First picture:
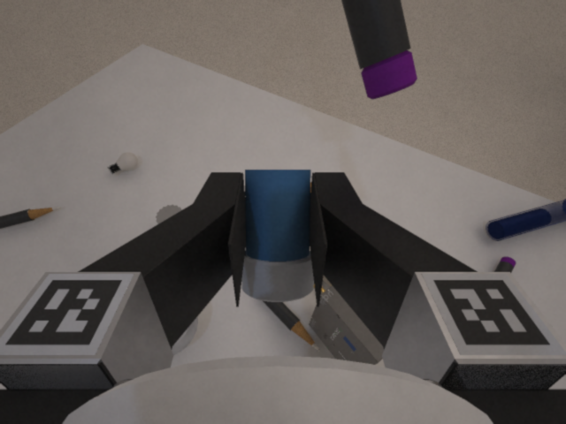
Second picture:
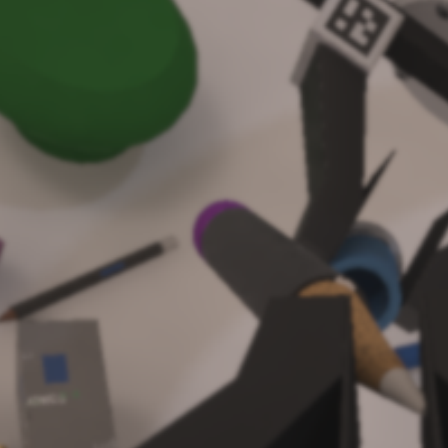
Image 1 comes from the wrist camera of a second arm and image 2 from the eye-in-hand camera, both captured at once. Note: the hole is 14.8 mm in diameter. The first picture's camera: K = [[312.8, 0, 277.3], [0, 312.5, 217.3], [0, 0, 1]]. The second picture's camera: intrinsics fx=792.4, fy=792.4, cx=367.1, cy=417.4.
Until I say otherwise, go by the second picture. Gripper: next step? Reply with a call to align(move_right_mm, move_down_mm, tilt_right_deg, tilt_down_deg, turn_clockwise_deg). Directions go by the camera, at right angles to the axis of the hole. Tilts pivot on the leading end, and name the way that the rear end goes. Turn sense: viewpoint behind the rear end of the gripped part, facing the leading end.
align(26.5, 20.0, -24, -2, 0)
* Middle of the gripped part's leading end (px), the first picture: x=392, y=91
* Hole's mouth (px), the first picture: x=277, y=169
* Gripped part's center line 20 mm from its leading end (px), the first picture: x=374, y=16
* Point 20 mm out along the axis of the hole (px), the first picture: x=277, y=101
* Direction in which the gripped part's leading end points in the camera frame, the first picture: [0.36, 0.87, 0.32]
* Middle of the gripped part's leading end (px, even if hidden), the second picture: x=225, y=233
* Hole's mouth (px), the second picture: x=358, y=299
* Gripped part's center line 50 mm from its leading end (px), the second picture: x=307, y=306
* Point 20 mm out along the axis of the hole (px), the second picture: x=356, y=324
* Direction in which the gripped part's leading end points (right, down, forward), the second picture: [-0.40, -0.41, 0.82]
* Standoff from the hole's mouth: 22.4 mm
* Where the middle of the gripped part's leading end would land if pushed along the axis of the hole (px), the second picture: x=242, y=214
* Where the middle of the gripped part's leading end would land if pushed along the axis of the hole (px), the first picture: x=388, y=169
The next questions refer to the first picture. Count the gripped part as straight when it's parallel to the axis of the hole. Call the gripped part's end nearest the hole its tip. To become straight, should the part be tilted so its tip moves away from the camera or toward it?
It should be tilted so its tip moves toward the camera.
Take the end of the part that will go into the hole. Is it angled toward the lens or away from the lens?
Away from the lens
